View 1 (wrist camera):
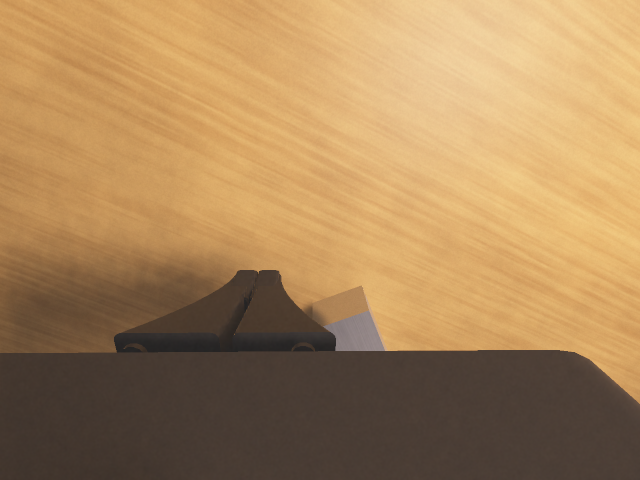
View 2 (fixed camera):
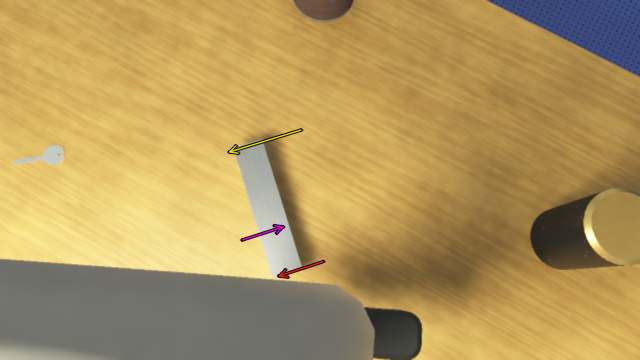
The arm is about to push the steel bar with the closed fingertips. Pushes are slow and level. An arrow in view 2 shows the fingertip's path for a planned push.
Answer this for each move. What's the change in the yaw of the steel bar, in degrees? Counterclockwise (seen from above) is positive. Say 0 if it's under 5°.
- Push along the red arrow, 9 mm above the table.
-21
